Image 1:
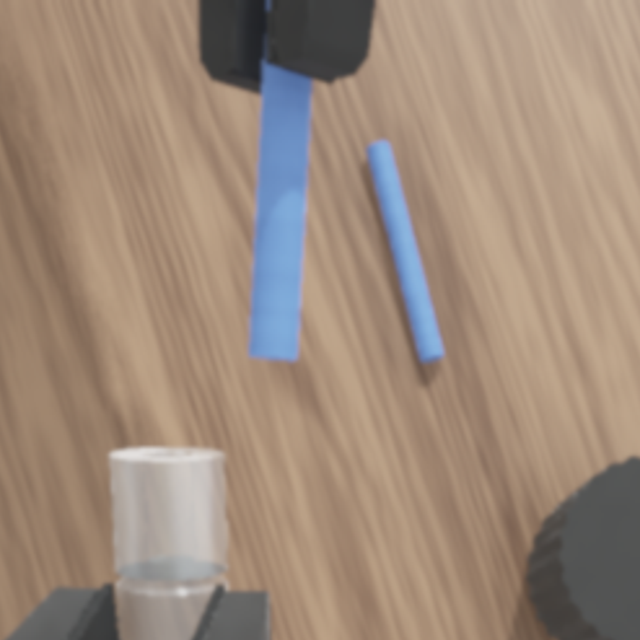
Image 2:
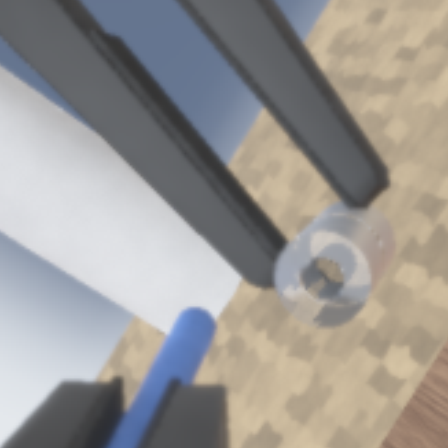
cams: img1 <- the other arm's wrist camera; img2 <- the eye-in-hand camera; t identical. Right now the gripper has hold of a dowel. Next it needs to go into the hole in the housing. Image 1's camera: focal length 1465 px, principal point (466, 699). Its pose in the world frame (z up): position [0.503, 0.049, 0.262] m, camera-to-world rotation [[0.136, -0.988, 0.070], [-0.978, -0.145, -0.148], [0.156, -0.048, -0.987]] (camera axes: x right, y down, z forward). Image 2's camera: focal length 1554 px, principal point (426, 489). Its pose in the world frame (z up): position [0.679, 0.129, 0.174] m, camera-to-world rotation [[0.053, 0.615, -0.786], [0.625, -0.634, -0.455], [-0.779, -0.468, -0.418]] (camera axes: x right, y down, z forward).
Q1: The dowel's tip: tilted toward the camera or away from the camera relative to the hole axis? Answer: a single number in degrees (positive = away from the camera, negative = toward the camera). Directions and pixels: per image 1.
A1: -7

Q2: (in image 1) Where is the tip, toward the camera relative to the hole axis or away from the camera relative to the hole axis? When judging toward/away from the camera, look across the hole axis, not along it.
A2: toward

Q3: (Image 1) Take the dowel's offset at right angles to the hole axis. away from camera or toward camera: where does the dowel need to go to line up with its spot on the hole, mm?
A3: away from camera, 7.5 mm

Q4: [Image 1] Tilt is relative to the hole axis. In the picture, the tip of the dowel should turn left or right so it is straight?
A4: right

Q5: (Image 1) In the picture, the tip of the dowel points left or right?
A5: left

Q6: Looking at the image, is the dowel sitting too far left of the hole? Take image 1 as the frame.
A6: No

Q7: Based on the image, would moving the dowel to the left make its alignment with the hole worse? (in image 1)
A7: No

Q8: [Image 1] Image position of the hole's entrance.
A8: (167, 454)

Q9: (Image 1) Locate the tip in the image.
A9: (272, 358)

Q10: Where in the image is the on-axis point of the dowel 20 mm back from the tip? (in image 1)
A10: (285, 122)

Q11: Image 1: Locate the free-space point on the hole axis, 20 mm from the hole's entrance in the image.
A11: (158, 231)

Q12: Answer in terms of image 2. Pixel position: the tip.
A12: (196, 326)

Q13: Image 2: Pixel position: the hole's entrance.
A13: (322, 280)

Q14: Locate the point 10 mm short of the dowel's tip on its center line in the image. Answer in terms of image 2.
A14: (178, 362)

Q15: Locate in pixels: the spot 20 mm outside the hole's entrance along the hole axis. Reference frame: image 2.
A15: (289, 320)

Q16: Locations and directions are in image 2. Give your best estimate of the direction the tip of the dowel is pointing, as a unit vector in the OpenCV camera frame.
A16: [0.05, -0.45, 0.89]

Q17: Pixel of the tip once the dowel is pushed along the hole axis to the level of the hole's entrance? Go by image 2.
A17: (216, 307)

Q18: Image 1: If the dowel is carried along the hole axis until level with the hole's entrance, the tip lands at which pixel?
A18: (274, 463)

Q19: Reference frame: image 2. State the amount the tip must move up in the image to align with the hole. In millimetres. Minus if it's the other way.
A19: 3.2

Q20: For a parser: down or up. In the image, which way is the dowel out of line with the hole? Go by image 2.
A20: down

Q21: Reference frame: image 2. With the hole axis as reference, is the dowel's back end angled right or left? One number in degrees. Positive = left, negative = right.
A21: -3
